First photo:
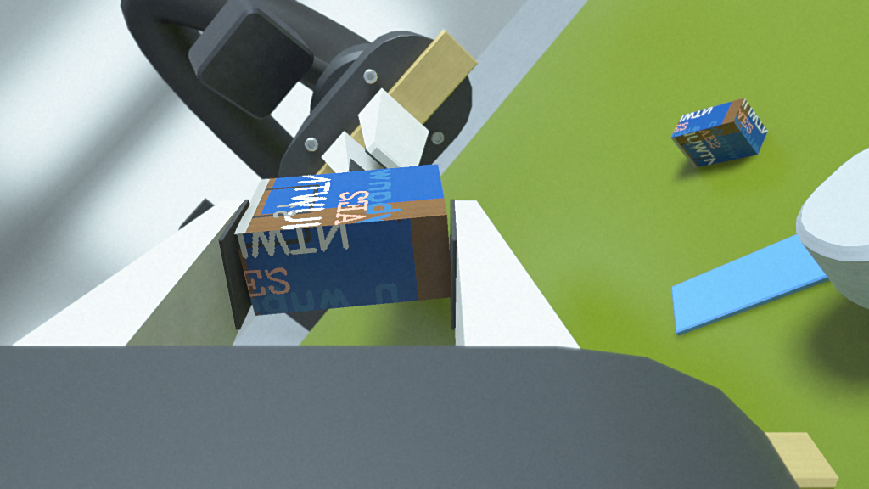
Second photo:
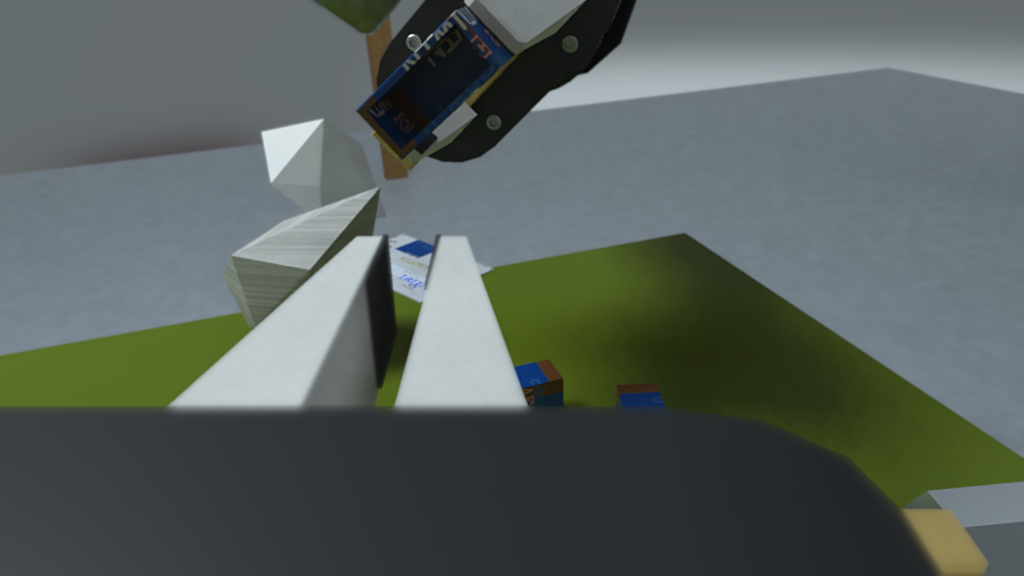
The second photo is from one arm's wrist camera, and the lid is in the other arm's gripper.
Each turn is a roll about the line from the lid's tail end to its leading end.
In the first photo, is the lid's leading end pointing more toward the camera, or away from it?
Away
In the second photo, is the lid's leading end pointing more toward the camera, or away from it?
Toward
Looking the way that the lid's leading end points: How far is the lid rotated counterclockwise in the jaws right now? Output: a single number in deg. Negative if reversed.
4
